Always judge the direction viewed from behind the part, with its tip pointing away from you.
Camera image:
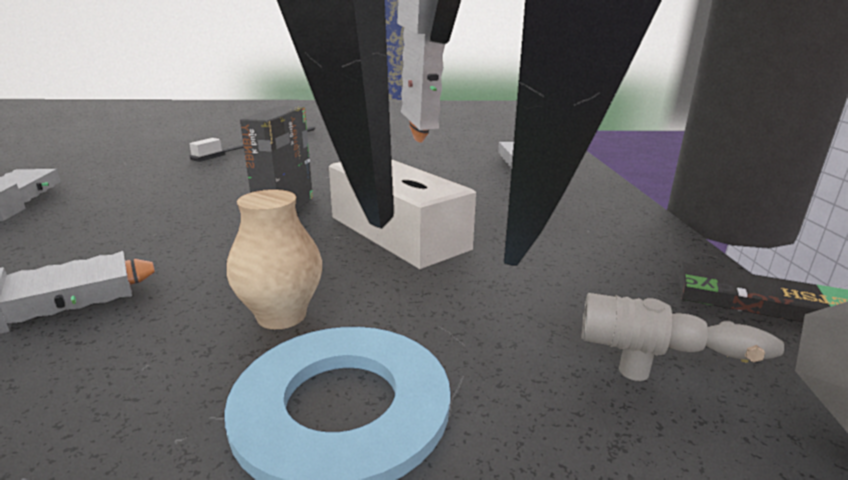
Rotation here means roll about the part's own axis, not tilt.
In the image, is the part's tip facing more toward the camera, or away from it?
away
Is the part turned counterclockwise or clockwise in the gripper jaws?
counterclockwise
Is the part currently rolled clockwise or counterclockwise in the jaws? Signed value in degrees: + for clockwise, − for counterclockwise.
-9
